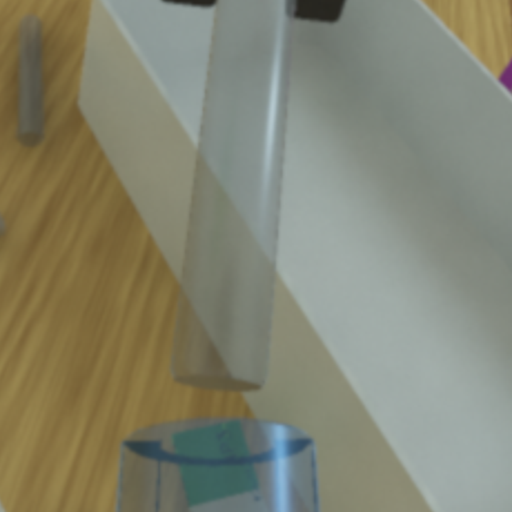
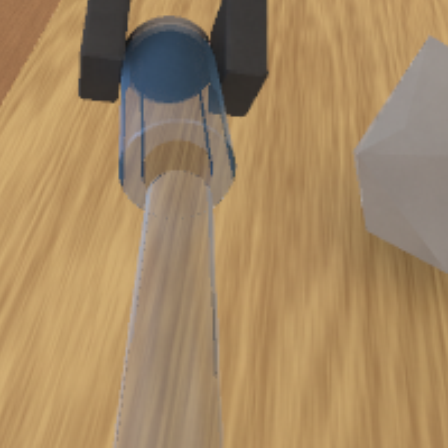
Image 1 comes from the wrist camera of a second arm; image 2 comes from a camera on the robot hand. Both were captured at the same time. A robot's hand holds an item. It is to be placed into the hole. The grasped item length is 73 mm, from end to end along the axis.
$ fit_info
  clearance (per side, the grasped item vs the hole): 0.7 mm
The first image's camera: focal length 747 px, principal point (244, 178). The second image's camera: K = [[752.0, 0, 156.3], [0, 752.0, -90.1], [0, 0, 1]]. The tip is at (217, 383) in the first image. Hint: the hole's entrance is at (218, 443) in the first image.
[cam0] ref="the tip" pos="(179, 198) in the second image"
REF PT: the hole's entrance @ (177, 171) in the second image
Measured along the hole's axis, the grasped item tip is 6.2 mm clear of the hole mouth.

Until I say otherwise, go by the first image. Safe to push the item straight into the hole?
No. Swing the item's tail end 6° to the left and 10° away from the viewer, pivoting on its tip. Then guide it straight in.
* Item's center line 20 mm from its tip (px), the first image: (235, 208)
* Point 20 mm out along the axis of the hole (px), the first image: (218, 265)
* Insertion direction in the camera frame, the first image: [0.02, 0.83, -0.56]
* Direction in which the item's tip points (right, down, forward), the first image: [-0.09, 0.91, -0.41]
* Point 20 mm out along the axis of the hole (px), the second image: (184, 262)
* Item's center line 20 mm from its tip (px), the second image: (175, 276)
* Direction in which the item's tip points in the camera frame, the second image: [0.05, -0.12, 0.99]
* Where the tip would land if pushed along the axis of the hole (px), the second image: (177, 173)
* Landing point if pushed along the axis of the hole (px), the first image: (217, 444)
